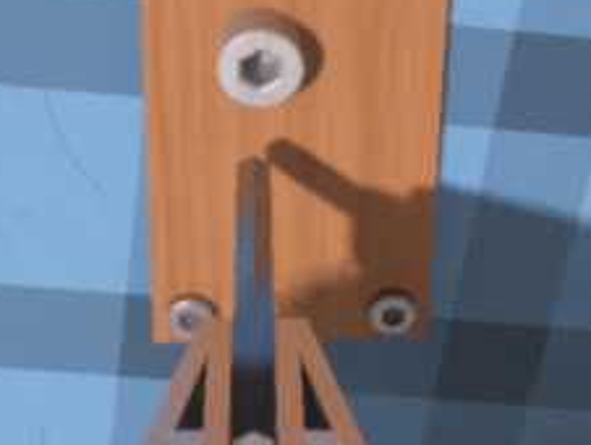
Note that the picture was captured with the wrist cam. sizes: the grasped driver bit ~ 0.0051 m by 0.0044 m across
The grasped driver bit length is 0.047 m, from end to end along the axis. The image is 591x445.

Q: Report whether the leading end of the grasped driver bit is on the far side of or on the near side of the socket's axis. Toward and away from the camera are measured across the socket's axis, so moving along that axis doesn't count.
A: far side
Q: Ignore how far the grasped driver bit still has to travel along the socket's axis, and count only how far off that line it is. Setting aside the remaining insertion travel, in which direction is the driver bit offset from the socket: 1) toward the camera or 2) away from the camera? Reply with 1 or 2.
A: 2
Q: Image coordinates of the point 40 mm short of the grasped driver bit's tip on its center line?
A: (253, 393)
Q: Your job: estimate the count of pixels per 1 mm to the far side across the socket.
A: 7.0
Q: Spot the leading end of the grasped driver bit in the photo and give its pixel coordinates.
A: (253, 170)
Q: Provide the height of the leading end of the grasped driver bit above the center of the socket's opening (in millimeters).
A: 1.7 mm
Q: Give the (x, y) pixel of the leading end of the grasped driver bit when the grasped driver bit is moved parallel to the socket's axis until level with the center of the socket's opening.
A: (253, 163)
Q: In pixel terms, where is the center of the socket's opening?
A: (260, 71)
